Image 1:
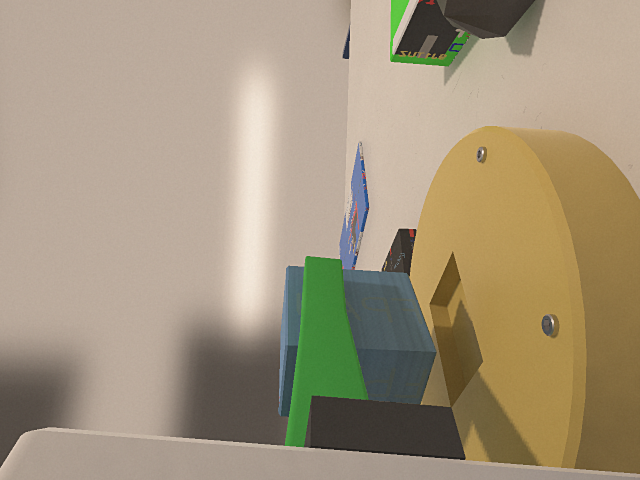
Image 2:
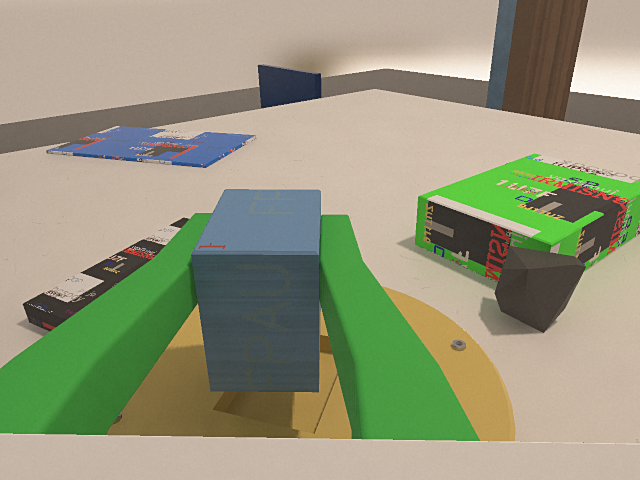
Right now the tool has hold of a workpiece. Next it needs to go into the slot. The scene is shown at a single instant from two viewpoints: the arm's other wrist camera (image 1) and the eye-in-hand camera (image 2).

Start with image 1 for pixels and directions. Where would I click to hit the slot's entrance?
[451, 328]
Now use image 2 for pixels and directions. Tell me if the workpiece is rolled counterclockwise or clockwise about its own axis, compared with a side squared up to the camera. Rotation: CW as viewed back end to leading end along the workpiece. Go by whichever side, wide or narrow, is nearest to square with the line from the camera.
clockwise
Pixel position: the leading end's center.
[272, 345]
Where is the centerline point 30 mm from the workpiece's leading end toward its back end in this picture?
[266, 248]
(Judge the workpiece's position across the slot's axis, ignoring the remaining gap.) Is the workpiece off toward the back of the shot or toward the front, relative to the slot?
Toward the front
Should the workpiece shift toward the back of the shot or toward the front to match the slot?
Toward the back
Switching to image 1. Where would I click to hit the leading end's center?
[412, 342]
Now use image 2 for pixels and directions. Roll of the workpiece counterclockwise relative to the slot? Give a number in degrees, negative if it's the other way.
17
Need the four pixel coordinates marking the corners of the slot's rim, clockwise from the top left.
[268, 325], [351, 340], [314, 433], [212, 409]
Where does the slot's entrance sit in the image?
[288, 372]
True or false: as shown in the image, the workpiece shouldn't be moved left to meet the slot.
True
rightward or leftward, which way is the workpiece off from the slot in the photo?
leftward
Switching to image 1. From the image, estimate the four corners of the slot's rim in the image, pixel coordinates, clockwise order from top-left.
[452, 250], [483, 361], [451, 408], [429, 304]
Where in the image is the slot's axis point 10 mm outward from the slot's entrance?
[419, 327]
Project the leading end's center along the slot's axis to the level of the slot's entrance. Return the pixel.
[452, 343]
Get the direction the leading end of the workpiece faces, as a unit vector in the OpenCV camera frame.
[0.99, 0.07, 0.10]
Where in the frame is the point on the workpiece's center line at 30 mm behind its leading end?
[312, 337]
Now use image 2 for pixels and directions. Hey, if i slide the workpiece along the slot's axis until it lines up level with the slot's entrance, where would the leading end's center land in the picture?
[275, 379]
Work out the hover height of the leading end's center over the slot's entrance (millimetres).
12.2 mm
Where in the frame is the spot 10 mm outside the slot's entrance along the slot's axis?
[285, 344]
